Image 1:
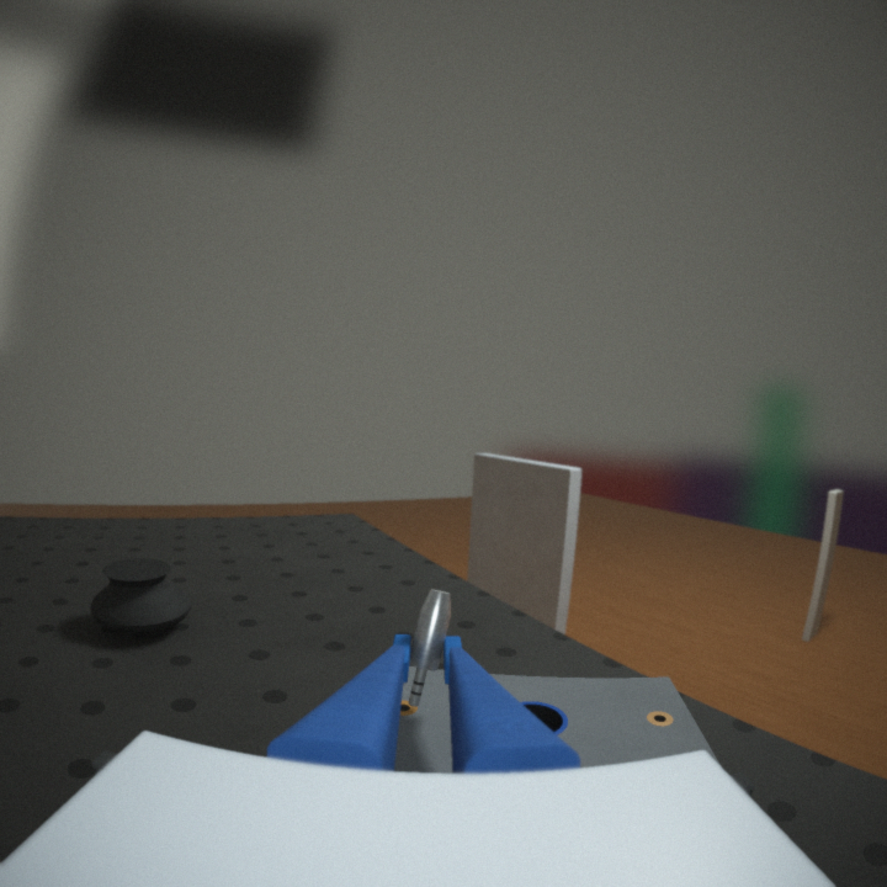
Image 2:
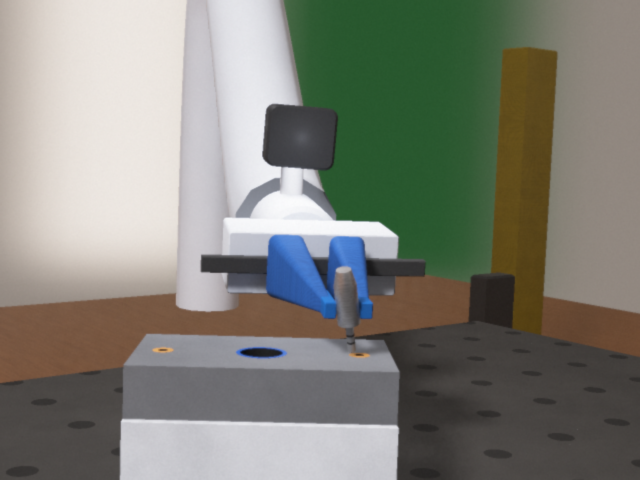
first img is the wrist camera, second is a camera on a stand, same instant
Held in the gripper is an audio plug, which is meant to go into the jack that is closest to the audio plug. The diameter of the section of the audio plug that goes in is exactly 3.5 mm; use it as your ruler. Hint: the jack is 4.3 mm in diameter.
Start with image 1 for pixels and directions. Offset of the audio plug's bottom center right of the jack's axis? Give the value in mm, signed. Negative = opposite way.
3
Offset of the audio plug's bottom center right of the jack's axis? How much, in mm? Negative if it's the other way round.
3
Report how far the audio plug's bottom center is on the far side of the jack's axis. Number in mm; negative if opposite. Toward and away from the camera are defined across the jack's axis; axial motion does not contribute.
-1
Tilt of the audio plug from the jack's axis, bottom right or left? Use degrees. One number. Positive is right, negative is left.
-11
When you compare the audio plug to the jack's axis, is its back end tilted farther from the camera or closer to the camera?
Farther
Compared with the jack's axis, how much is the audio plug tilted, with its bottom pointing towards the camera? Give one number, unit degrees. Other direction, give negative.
15
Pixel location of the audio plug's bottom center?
(413, 705)
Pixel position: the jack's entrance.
(403, 707)
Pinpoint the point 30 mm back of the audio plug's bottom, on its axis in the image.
(434, 618)
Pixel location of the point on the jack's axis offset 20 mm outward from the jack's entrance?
(404, 655)
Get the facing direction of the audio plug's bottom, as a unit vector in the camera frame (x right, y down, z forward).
[-0.23, 0.95, -0.22]
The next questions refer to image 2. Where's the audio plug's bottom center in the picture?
(352, 351)
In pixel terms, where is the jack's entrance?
(359, 355)
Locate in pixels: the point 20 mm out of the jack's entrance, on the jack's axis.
(361, 309)
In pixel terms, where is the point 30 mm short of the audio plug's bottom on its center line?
(345, 288)
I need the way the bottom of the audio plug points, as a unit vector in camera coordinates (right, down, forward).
[0.10, 0.92, 0.39]
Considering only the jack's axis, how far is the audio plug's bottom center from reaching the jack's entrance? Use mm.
2 mm
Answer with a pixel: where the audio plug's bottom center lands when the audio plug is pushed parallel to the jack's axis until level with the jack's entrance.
(351, 354)
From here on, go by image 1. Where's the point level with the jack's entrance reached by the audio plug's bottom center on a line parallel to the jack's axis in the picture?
(413, 709)
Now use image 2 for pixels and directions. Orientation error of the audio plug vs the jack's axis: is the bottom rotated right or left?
Right
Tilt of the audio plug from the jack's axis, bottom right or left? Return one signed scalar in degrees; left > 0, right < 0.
-7
